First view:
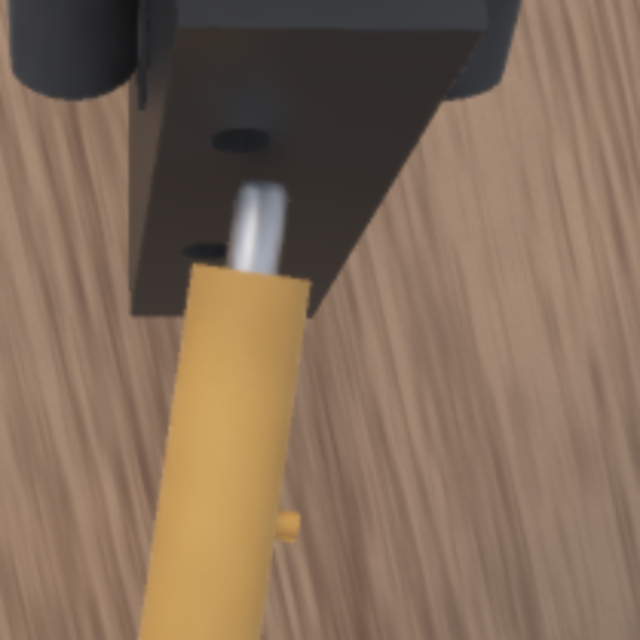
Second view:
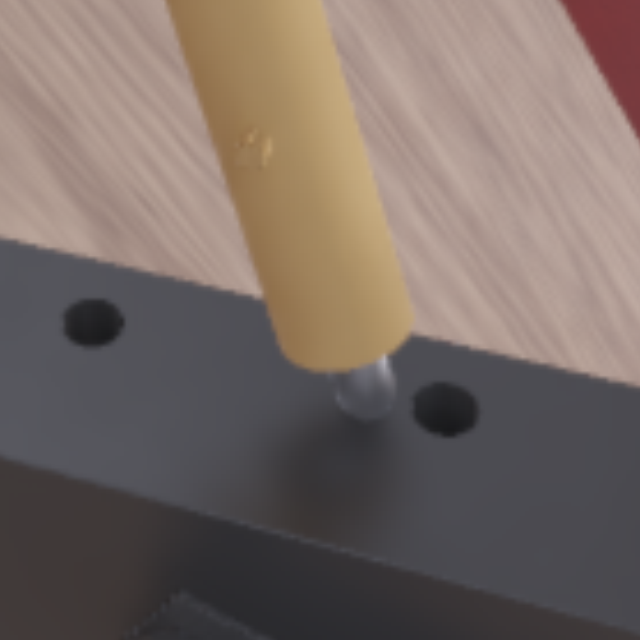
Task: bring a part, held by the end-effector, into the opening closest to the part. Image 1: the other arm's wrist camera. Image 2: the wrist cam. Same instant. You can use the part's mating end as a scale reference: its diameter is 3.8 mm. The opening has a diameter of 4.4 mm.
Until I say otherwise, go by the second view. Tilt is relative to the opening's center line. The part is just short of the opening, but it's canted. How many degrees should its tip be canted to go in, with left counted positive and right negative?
+17°
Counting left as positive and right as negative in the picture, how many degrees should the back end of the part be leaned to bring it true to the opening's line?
-17°
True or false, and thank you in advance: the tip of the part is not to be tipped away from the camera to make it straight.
False
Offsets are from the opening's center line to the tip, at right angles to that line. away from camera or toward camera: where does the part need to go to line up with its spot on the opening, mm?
away from camera, 2 mm
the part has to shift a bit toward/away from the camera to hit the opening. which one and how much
away, 2 mm
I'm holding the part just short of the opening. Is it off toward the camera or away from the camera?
It's off toward the camera.
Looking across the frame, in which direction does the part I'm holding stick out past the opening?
To the left.
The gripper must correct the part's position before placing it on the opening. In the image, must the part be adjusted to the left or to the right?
To the right
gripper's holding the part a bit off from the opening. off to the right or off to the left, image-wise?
to the left
